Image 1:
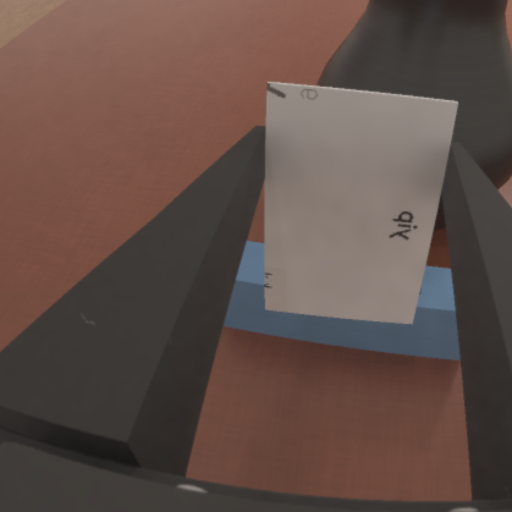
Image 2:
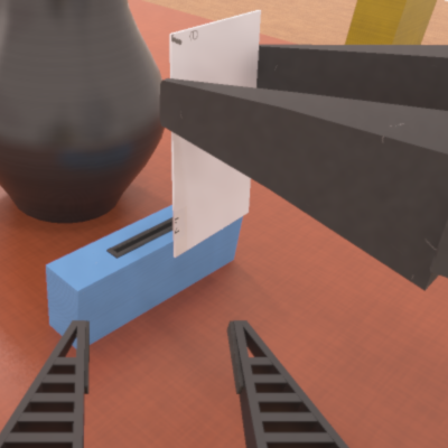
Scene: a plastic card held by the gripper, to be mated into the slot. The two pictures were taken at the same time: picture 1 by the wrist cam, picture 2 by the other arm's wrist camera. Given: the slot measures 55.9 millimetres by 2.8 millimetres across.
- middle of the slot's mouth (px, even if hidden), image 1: (351, 277)
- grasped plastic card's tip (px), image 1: (338, 317)
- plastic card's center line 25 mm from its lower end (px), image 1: (344, 264)
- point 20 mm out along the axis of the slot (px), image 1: (353, 245)
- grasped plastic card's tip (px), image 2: (213, 233)
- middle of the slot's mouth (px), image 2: (157, 229)
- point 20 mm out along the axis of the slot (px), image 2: (160, 195)
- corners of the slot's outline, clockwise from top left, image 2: (113, 249), (193, 209), (197, 212), (117, 252)
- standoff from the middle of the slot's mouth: 17 mm
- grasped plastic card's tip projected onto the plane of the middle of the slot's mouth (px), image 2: (208, 263)
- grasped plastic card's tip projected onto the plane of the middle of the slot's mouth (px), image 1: (337, 342)
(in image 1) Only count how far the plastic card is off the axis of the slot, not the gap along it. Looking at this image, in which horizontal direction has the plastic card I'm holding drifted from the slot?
To the left.
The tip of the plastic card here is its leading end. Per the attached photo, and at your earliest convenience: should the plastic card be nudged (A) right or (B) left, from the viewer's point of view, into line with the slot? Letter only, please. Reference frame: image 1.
A
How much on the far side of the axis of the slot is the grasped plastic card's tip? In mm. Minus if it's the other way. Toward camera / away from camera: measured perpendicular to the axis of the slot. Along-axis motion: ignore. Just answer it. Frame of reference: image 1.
-34
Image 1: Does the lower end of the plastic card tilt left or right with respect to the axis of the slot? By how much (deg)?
1.7 degrees left
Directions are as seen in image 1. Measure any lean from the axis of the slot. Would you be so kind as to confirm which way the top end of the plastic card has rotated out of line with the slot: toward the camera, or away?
Away
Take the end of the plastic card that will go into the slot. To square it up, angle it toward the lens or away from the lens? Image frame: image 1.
Away from the lens
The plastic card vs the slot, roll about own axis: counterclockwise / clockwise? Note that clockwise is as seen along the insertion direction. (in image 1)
counterclockwise
